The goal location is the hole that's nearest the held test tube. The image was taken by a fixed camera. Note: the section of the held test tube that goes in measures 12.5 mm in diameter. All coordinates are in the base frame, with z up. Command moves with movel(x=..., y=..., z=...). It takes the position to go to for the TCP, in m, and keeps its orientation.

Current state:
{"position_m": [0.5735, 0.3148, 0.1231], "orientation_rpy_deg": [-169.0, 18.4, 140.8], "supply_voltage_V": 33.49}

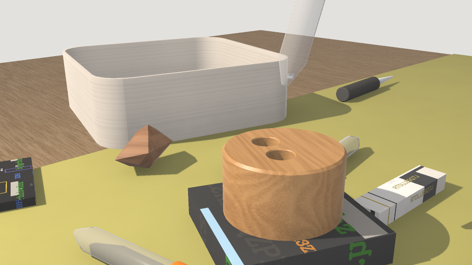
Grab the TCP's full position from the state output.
[0.5735, 0.3148, 0.1231]
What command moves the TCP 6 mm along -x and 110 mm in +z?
movel(x=0.5675, y=0.3148, z=0.2331)
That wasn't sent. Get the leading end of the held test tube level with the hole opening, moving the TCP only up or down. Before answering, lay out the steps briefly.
Now at [0.5735, 0.3148, 0.1231]
Move by [0.0000, 0.0000, -0.0318]
x: 0.5735 + 0.0000 = 0.5735
y: 0.3148 + 0.0000 = 0.3148
z: 0.1231 - 0.0318 = 0.0913
Final answer: movel(x=0.5735, y=0.3148, z=0.0913)
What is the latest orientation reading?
[-169.0, 18.4, 140.8]
